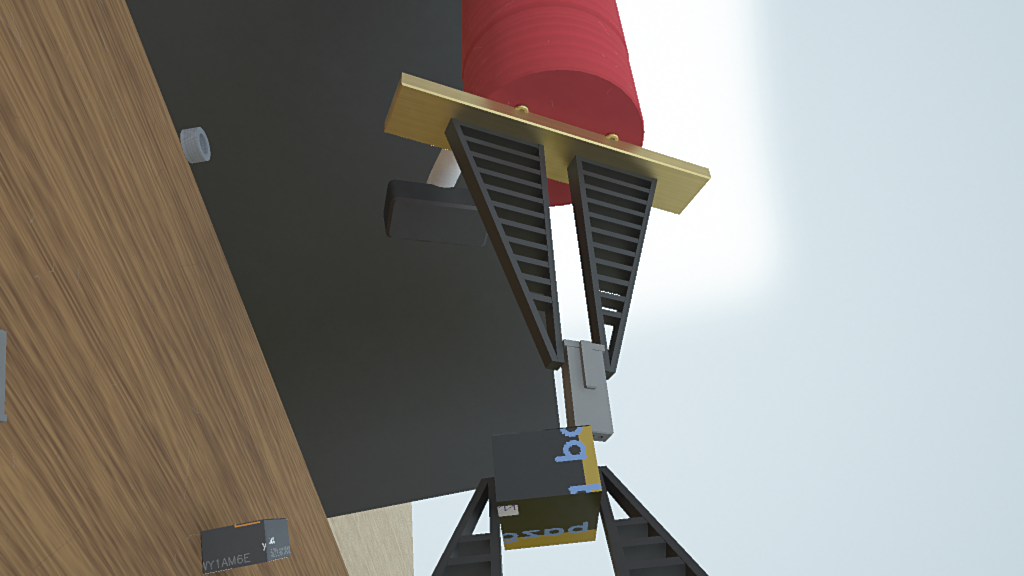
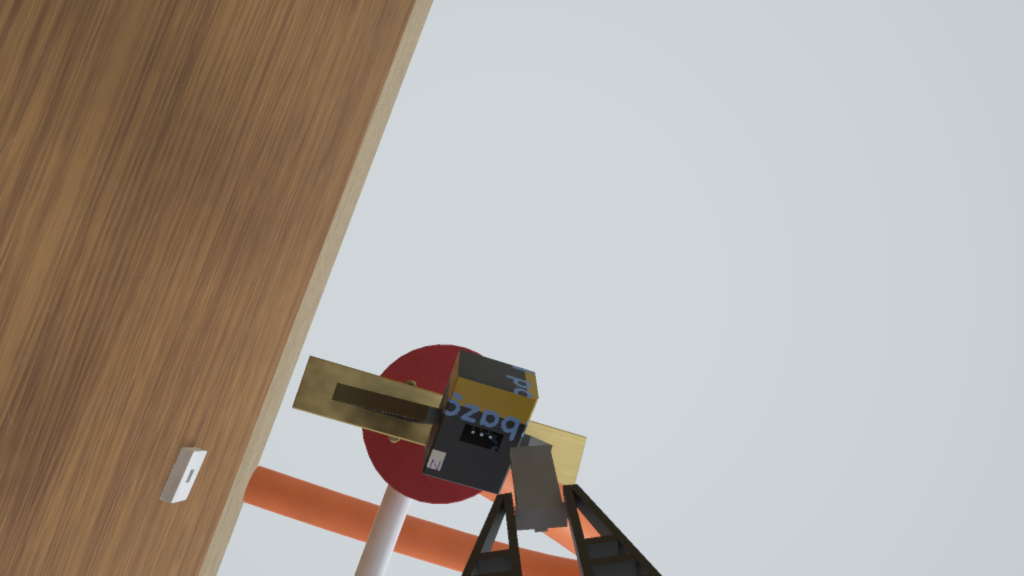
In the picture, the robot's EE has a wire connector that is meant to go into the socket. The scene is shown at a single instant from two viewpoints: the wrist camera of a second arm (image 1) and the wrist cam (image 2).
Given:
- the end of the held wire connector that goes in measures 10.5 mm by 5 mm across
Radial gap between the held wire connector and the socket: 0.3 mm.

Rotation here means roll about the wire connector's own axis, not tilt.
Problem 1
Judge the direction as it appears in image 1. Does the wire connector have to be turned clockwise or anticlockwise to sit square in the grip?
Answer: Clockwise

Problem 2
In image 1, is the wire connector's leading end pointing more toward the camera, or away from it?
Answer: Toward

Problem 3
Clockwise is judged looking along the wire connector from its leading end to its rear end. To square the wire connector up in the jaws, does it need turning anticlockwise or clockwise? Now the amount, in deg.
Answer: Clockwise, 4 degrees
